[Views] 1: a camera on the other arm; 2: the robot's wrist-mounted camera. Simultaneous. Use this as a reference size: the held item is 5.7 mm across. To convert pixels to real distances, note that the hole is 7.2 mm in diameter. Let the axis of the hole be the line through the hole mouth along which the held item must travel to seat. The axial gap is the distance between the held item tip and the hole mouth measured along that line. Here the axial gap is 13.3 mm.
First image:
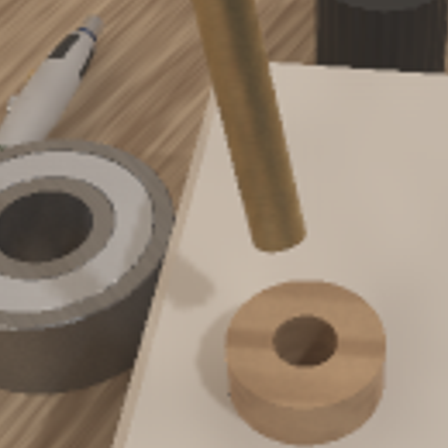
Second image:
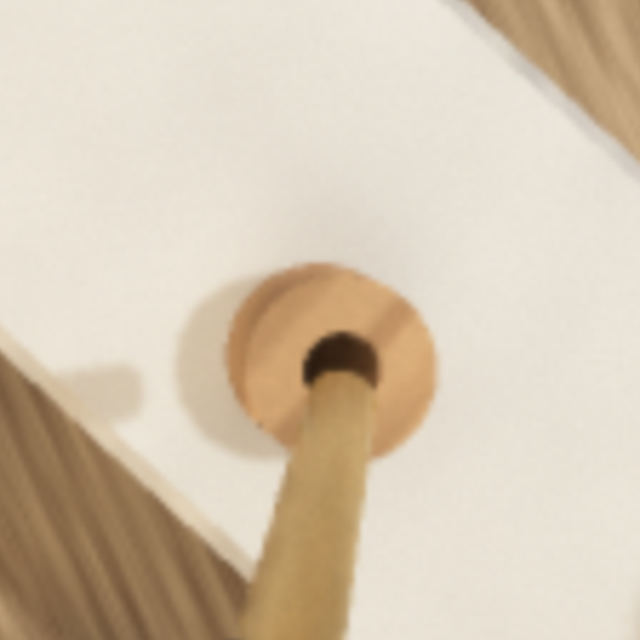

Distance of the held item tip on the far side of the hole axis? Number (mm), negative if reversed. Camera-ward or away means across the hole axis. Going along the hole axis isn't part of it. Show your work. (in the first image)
The first image: tip at [279, 237], hole at [305, 341]
The second image: tip at [341, 403], hole at [341, 370]
Let g be the gap along the axis, d the offset away from the first image's camera, and s the offset to the right in the first image
s ≈ -2.3 mm
In the first image it looks 10.7 mm out along the axis: 0.61 g + 0.79 d + 0.01 s = 10.7
In the second image it looks 1.5 mm out along the axis: 0.33 g - 0.94 d = 1.5
Solving: g = 13.5 mm, d = 3.1 mm
So: 3.1
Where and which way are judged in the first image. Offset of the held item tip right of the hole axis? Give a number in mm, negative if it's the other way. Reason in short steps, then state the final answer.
Tip at [279, 237], hole at [305, 341]
Gap along the axis ≈ 13.3 mm
Pushed straight in, it lands at [283, 319]
Its miss has a component of 21.3 px left
Scale that way ≈ 9.09 px/mm
Offset = 21.3 / 9.09 = 2.3 mm
So: -2.3
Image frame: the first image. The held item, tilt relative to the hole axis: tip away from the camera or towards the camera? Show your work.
If it were straight, the held item would be seen about 43° from end-on
It's seen about 60° from end-on
Its rear end leans 60 - 43 = 17° away from the camera, so its tip points towards the camera
So: Towards
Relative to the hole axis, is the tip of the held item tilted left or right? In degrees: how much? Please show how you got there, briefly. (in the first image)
Tip at [279, 237]
20 mm back along its center line: [236, 57]
If it were straight, that would be at [272, 85]
The difference has a component of 36.0 px left
At about 10.95 px/mm, that's 36.0 / 10.95 = 3.3 mm
Its rear end leans asin(3.3 / 20) = 9° that way, so its tip points right
So: 9 degrees right
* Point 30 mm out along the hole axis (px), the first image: [300, 136]
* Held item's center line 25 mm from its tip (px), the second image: [328, 465]
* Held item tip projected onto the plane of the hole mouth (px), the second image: [298, 372]
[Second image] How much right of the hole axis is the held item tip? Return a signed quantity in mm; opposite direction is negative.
-3.9
